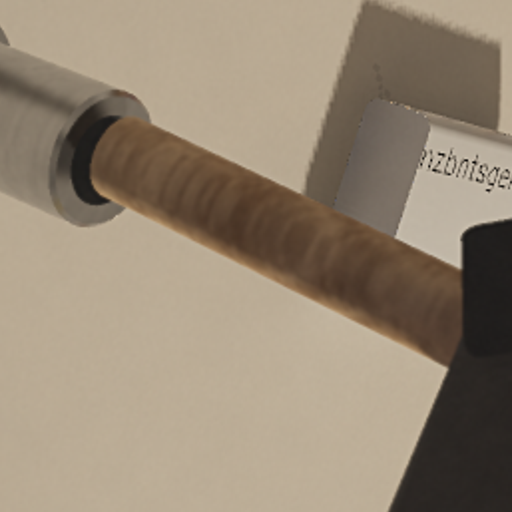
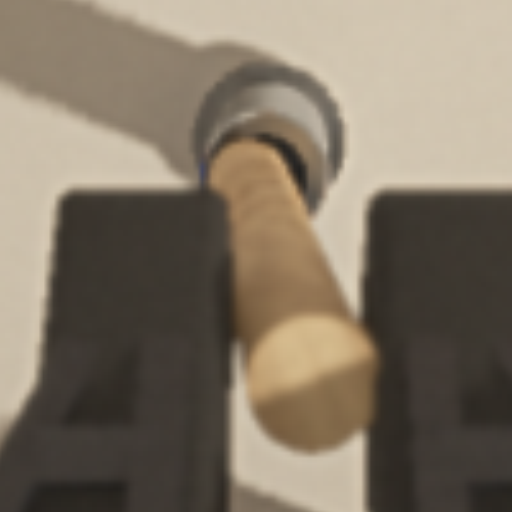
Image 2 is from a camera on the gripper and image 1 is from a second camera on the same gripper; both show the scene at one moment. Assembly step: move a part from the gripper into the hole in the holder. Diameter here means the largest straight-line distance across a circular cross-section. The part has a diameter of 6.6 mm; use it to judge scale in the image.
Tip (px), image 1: (120, 156)
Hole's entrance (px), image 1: (105, 160)
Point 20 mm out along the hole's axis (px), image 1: (296, 240)
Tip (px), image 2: (247, 181)
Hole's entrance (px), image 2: (264, 177)
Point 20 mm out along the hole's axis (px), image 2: (258, 228)
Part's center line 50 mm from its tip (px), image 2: (308, 368)
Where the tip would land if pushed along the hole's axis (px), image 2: (248, 176)
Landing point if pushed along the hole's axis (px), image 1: (100, 148)

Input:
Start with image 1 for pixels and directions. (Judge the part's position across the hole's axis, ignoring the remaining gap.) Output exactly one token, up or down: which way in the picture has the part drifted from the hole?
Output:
up

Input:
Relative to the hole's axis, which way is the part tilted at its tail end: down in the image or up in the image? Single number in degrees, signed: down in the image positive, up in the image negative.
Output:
3

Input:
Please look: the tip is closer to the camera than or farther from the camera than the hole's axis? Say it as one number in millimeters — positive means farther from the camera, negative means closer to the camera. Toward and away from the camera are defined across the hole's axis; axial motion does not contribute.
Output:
-1.2

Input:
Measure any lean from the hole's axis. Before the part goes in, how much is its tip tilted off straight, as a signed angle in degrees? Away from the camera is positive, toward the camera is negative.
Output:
-5°

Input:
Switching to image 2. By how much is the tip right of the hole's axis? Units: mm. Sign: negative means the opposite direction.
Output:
-1.4

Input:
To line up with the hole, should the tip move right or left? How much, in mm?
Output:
Right, 1.4 mm
